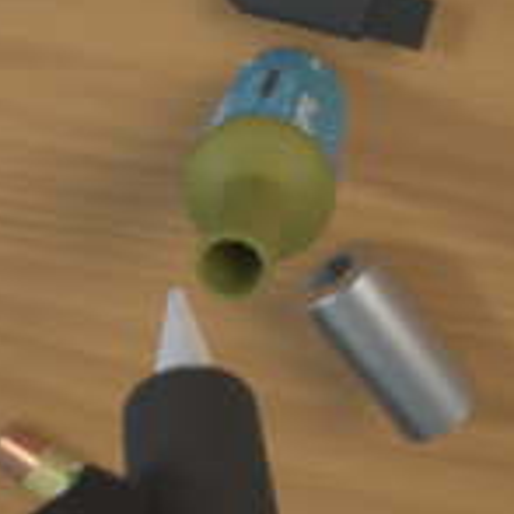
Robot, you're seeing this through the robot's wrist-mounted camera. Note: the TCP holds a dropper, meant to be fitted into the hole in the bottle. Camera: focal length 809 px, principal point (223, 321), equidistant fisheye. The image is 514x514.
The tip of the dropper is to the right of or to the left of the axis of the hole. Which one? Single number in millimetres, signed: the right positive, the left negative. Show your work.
Tip at (176, 294), hole at (232, 268)
Gap along the axis ≈ 18.3 mm
Pushed straight in, it lands at (197, 246)
Its miss has a component of 40.2 px to the left
Scale that way ≈ 5.2 px/mm
Offset = 40.2 / 5.2 = 7.7 mm
Answer: -7.7
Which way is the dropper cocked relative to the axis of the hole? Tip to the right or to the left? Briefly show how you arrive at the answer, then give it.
Tip at (176, 294)
30 mm back along its center line: (190, 421)
If it were straight, that would be at (131, 399)
The difference has a component of 63.4 px to the right
At about 6.97 px/mm, that's 63.4 / 6.97 = 9.1 mm
Its tail end leans asin(9.1 / 30) = 18° that way, so its tip points to the left
Answer: Left
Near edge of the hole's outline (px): (242, 241)
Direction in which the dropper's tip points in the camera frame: [-0.11, -0.64, 0.76]
